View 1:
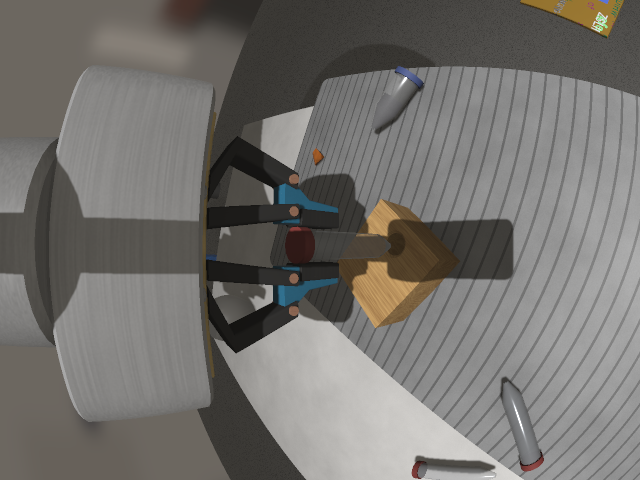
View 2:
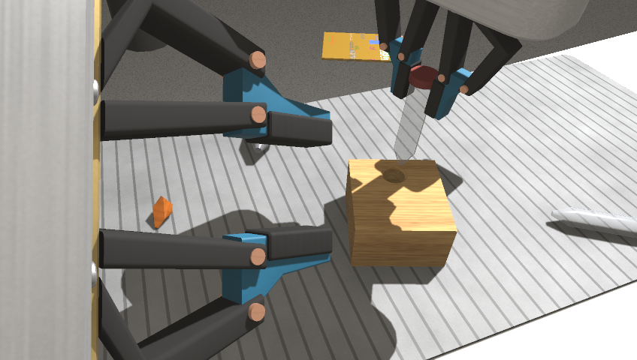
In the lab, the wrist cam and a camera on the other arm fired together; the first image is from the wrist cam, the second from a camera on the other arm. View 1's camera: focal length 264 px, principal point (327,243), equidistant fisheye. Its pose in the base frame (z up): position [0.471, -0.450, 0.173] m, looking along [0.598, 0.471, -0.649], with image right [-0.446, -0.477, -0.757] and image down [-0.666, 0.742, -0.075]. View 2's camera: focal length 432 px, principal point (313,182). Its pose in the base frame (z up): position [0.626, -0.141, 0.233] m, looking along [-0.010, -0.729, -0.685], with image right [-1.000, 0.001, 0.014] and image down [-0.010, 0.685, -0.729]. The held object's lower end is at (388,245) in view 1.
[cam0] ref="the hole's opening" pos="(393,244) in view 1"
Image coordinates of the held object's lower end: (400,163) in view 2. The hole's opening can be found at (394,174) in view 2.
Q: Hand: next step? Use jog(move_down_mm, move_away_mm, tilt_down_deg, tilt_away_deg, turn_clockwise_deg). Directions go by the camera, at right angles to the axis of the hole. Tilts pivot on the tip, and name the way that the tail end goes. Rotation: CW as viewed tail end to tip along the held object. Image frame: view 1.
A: jog(-1.7, 3.1, -4, 0, 0)
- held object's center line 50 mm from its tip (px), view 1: (335,245)
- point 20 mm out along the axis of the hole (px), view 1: (376,242)
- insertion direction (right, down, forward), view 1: [0.76, 0.07, 0.65]
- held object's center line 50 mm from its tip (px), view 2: (415,108)
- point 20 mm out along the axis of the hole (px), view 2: (398,153)
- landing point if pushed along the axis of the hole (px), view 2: (398,173)
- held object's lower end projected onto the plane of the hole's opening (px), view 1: (397,246)
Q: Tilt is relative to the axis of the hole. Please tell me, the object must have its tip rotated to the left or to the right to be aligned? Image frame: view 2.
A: To the right.
